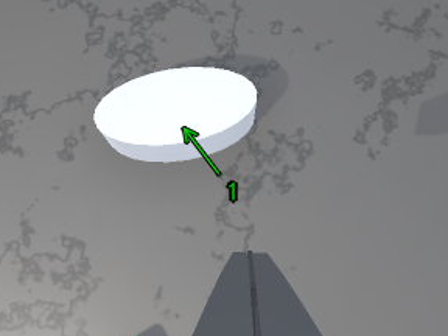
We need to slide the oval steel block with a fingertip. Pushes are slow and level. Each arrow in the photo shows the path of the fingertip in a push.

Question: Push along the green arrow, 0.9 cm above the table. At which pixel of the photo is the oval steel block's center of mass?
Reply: [179, 116]

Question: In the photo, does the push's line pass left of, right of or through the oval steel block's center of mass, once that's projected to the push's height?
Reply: Through it

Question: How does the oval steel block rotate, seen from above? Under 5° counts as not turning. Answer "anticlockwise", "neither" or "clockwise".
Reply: neither
